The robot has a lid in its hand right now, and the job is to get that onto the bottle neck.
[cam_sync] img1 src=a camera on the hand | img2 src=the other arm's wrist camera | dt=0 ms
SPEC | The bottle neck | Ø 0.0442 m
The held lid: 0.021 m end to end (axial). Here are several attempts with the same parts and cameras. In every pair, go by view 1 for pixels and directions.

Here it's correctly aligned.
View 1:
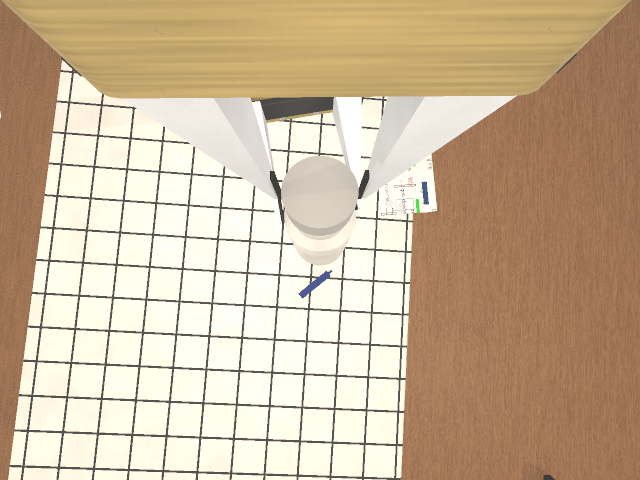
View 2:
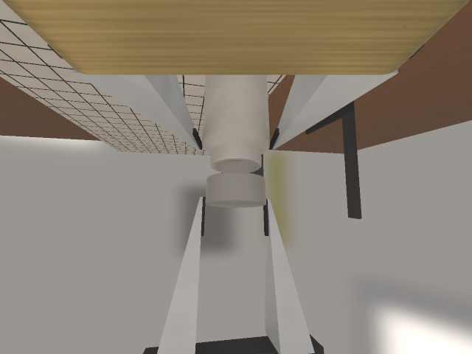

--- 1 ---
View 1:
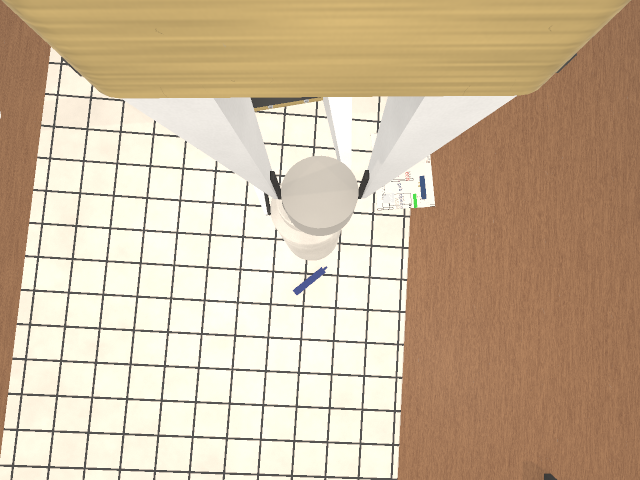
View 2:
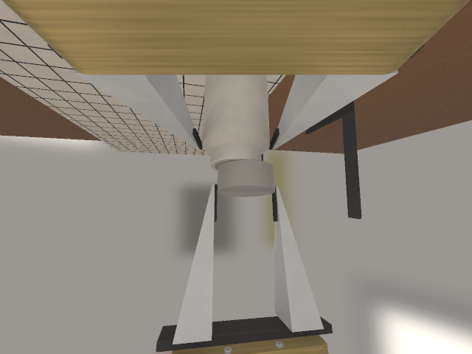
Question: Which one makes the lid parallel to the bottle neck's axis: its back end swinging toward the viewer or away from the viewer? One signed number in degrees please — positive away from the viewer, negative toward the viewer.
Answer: 0
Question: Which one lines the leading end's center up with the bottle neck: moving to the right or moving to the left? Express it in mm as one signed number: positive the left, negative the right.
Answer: 9.1
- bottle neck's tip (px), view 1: [306, 198]

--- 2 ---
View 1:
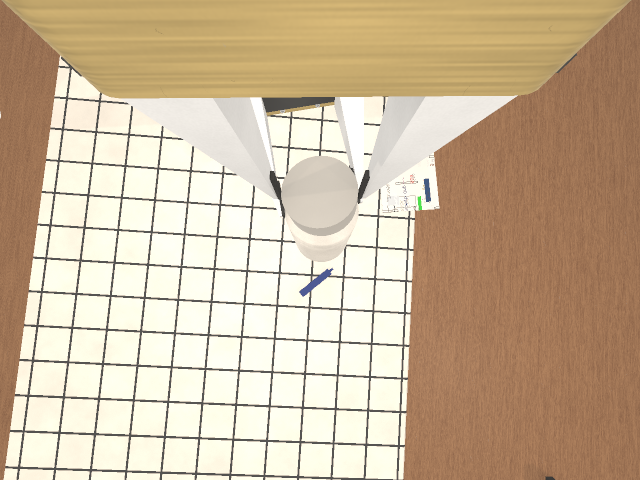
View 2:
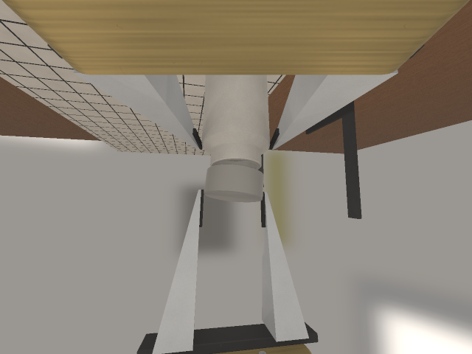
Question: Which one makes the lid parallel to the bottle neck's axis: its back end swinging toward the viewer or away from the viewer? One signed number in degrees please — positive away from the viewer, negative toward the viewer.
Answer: 0
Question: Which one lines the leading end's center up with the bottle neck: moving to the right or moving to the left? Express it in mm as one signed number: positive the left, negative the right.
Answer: 0.2
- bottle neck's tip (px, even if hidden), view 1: [321, 200]

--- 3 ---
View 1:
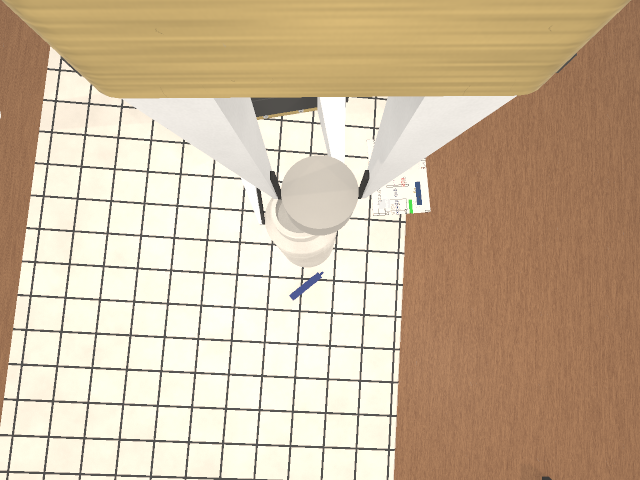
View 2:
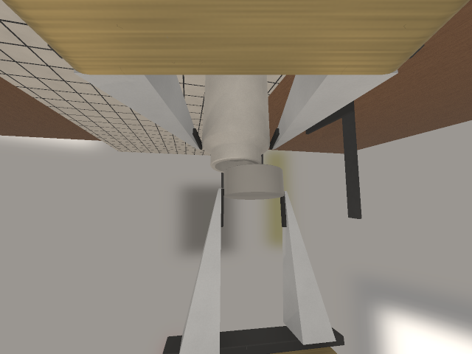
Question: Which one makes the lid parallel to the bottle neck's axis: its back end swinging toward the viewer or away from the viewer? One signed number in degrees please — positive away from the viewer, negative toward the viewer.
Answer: 2
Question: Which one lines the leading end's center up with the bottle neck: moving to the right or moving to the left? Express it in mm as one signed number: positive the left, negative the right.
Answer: 14.5
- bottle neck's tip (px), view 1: [300, 209]

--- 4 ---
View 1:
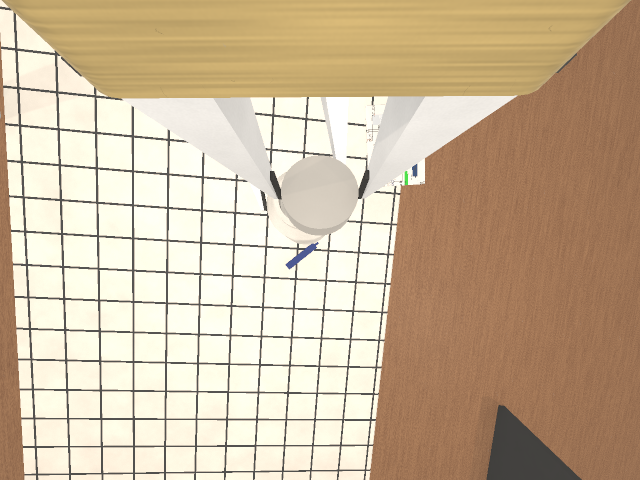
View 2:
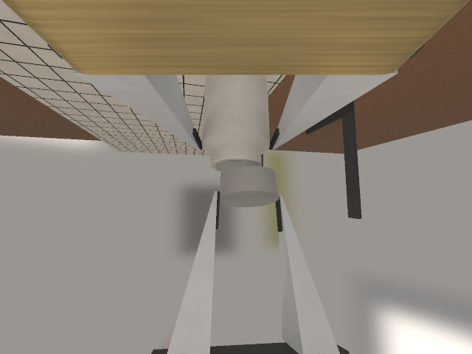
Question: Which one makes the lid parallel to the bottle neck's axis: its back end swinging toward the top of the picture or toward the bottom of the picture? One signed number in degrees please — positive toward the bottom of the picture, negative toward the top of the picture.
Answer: 8
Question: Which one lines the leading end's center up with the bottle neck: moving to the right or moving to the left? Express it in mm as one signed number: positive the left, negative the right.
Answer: 11.7
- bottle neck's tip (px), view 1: [302, 198]

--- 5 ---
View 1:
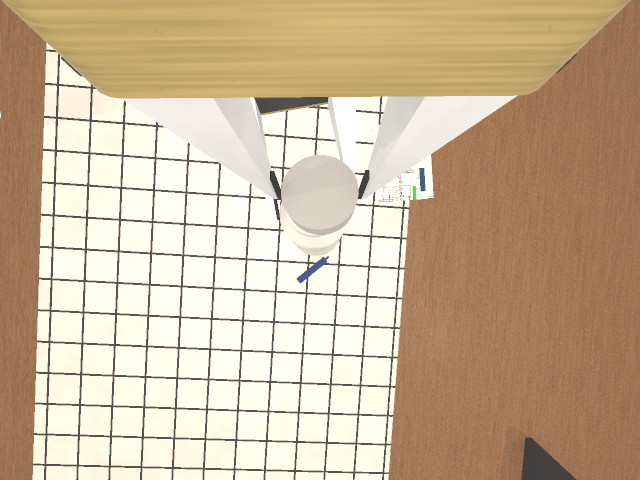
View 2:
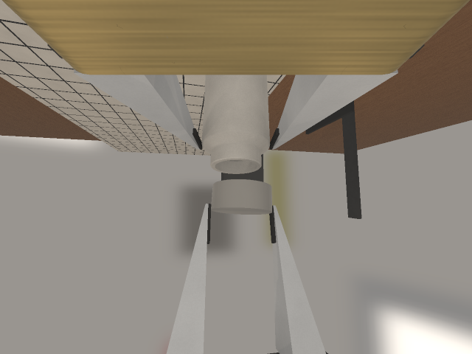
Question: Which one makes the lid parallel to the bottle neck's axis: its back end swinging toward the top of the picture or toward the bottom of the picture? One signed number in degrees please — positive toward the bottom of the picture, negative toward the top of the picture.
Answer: 1
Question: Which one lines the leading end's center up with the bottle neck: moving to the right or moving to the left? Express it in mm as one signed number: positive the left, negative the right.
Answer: 5.5
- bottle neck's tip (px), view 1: [313, 207]
